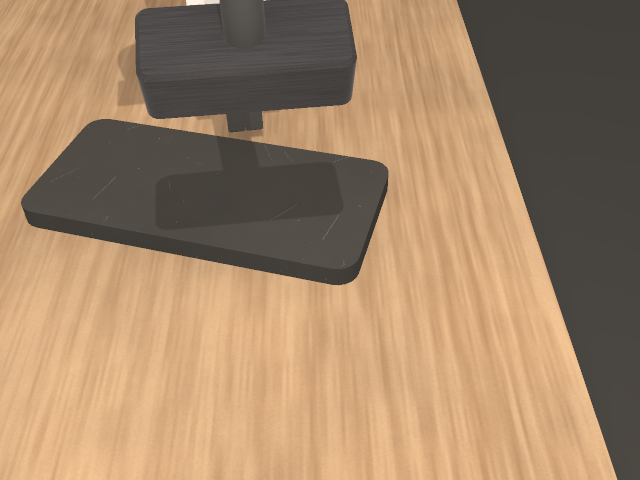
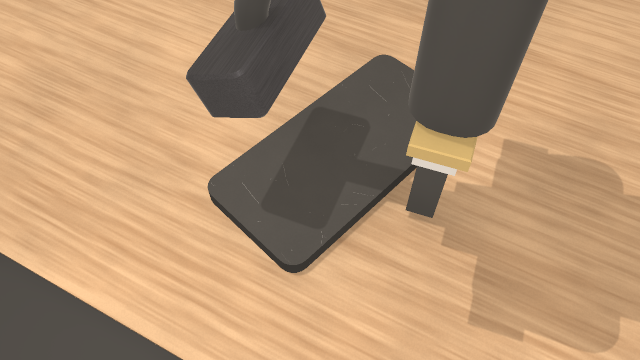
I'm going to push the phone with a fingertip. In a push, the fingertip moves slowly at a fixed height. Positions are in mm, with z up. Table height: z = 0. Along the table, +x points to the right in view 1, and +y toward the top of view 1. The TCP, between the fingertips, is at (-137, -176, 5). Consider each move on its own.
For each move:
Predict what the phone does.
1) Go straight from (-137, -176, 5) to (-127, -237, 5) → It slides, and turns clockwise by about 30° (seen from above).
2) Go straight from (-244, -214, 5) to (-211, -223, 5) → It slides along with almost no turn.
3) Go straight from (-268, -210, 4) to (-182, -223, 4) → It slides along with almost no turn.
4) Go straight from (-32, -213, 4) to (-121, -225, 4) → It slides along with almost no turn.
